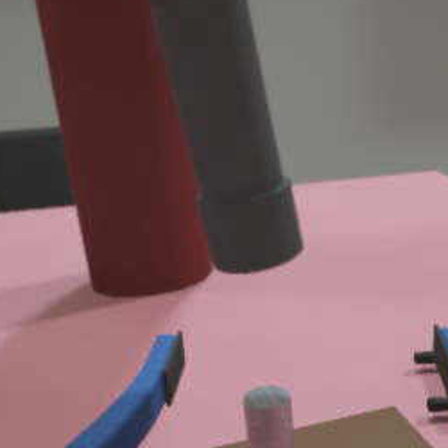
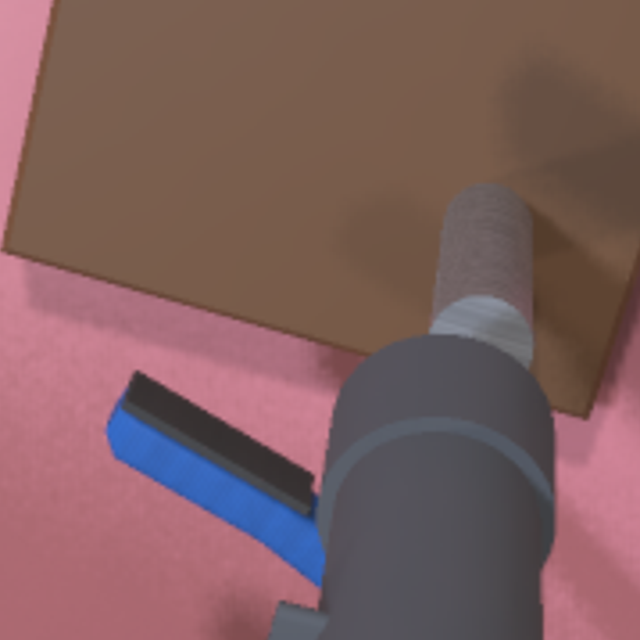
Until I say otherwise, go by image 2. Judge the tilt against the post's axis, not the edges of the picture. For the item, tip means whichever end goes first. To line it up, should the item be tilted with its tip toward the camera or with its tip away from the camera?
Tilt it 8° with its tip away from the camera.
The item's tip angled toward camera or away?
toward
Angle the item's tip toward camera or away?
away
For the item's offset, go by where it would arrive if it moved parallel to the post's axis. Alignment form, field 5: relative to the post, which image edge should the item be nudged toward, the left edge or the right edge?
Right edge
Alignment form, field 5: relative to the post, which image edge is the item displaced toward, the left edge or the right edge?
Left edge
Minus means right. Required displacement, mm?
-2.8 mm
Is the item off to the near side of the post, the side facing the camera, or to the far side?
near
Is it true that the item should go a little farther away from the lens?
Yes
